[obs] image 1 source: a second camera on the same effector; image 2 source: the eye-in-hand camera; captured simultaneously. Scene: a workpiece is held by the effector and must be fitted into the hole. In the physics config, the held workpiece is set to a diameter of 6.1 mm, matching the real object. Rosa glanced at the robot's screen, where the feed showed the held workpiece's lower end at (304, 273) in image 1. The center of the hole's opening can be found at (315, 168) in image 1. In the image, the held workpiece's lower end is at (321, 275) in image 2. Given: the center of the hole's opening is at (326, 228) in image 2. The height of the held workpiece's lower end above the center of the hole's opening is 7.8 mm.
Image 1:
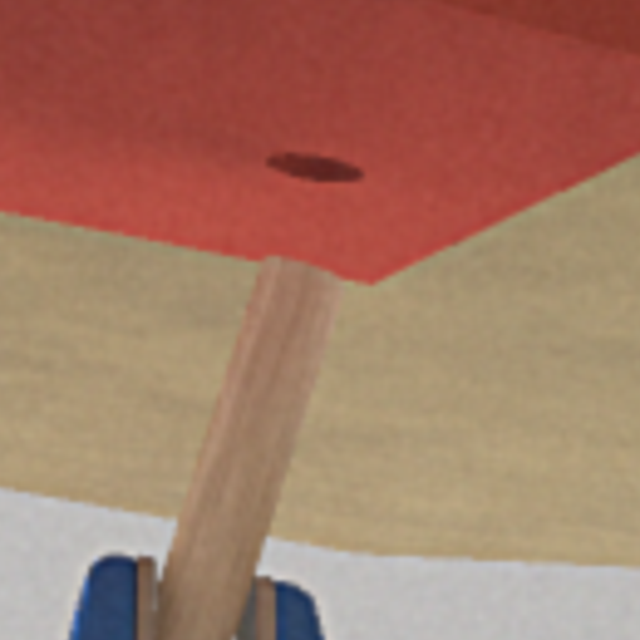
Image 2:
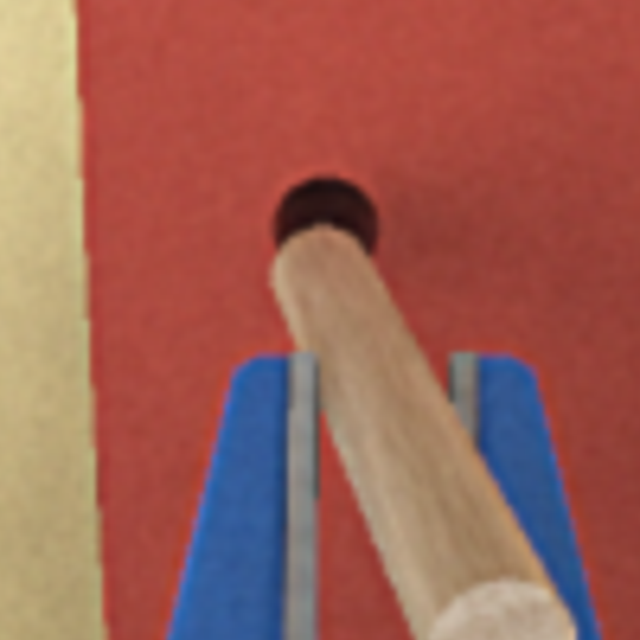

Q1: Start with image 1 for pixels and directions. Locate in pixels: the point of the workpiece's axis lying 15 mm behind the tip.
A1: (238, 478)

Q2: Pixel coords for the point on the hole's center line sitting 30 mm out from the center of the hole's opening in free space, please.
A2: (249, 591)

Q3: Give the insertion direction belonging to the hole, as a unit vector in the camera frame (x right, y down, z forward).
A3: [0.16, -0.99, 0.02]

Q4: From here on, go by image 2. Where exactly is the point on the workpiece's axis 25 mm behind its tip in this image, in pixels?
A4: (384, 406)

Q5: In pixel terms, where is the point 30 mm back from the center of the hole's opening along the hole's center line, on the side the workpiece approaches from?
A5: (312, 375)

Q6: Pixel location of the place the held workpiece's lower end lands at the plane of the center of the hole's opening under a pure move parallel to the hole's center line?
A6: (324, 242)

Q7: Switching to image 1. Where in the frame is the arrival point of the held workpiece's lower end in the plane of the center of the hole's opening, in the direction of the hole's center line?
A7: (320, 166)

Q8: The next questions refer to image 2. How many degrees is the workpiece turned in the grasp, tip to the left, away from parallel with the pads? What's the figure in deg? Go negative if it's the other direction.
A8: 9

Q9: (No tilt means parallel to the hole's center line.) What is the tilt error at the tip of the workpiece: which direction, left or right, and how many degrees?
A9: Left, 9°

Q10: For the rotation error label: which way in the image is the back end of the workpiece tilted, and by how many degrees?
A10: Right, 9°

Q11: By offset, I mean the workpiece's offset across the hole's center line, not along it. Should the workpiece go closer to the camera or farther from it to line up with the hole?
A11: Closer

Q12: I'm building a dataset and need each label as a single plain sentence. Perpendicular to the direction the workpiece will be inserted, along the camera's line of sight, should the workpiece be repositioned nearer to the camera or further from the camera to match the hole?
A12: It should be repositioned nearer to the camera.

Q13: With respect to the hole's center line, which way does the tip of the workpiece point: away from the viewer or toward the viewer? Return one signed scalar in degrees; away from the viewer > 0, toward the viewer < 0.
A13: 1
